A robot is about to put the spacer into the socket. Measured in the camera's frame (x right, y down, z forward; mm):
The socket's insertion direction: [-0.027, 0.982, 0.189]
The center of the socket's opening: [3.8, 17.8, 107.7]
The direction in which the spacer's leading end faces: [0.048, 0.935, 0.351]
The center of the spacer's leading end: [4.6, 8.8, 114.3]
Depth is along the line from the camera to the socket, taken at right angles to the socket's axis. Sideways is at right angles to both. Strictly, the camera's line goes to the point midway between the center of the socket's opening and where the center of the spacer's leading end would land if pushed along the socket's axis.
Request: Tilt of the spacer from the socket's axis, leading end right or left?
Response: Right

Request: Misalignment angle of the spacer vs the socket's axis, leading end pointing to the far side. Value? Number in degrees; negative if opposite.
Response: 10

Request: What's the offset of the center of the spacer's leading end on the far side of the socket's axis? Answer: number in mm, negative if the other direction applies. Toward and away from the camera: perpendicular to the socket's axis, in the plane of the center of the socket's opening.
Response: 8.2

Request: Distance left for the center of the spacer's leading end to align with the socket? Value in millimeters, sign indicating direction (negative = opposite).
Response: 0.2
